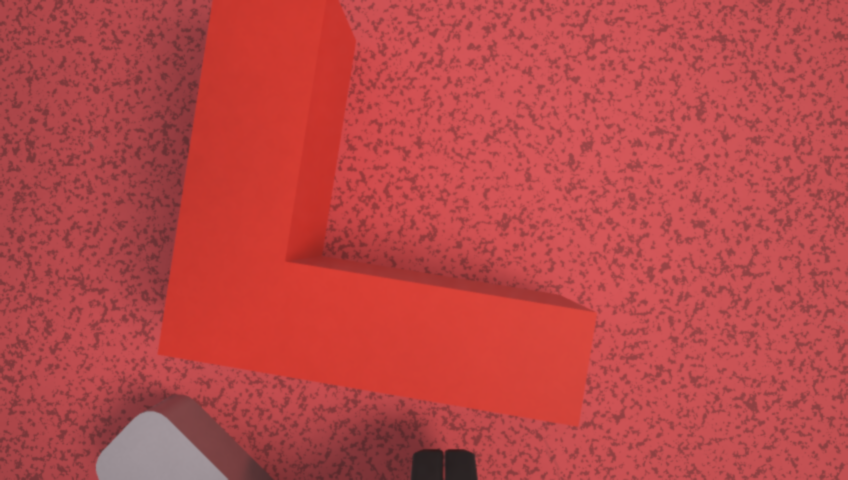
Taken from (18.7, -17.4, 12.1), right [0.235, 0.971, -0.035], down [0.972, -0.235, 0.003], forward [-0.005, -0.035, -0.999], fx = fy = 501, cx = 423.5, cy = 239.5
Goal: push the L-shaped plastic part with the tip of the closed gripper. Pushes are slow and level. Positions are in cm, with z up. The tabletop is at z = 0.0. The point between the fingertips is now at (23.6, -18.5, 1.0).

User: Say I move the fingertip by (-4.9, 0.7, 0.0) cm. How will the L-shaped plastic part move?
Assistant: It slides, and turns counterclockwise by about 25° (seen from above).
